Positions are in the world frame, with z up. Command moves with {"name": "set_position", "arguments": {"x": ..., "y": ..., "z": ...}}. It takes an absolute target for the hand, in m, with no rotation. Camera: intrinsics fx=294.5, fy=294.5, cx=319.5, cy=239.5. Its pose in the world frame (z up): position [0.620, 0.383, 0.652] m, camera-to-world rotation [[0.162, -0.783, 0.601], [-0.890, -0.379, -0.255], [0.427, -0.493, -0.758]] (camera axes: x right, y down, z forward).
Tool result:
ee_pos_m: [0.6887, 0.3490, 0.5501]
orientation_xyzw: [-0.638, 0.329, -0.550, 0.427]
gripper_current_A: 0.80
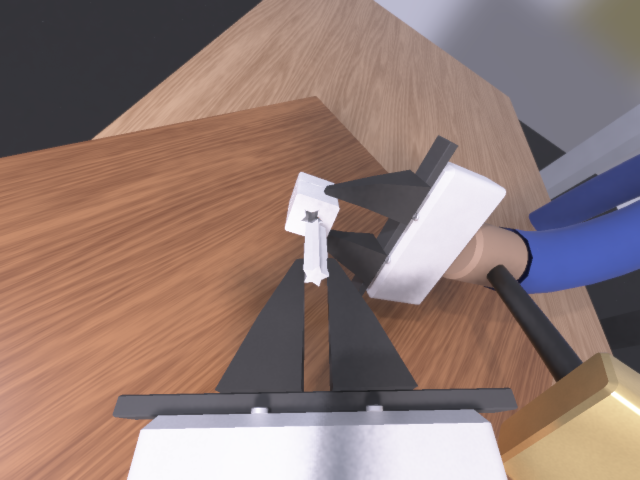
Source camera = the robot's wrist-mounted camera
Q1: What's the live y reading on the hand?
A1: 0.3490
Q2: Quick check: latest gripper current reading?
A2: 0.80 A
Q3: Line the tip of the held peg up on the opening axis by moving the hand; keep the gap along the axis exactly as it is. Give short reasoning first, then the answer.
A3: Now at [0.6887, 0.3490, 0.5501]
Move by [-0.0001, 0.0016, -0.0002]
x: 0.6887 - 0.0001 = 0.6886
y: 0.3490 + 0.0016 = 0.3506
z: 0.5501 - 0.0002 = 0.5499
=> {"name": "set_position", "arguments": {"x": 0.6886, "y": 0.3506, "z": 0.5499}}
